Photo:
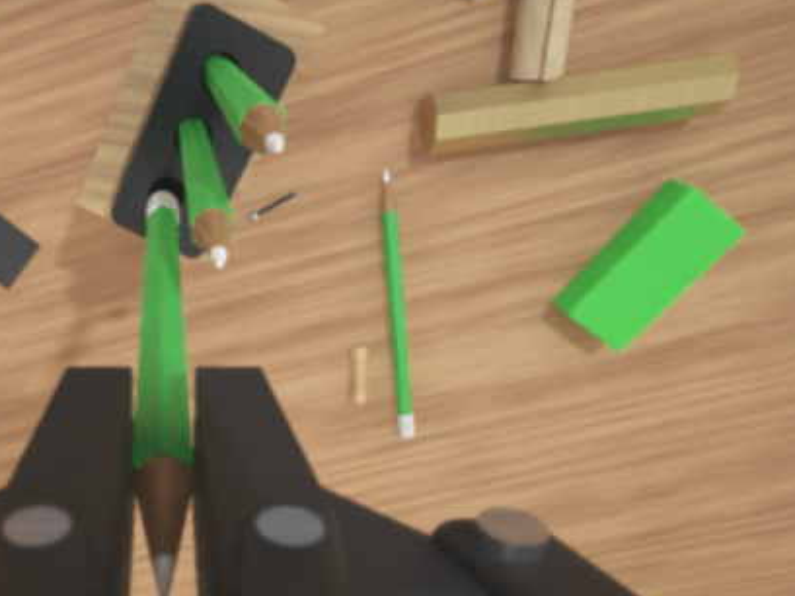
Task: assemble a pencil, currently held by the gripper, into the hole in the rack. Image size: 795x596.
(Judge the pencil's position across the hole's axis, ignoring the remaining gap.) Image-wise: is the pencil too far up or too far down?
Too far up
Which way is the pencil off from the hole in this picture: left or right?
left
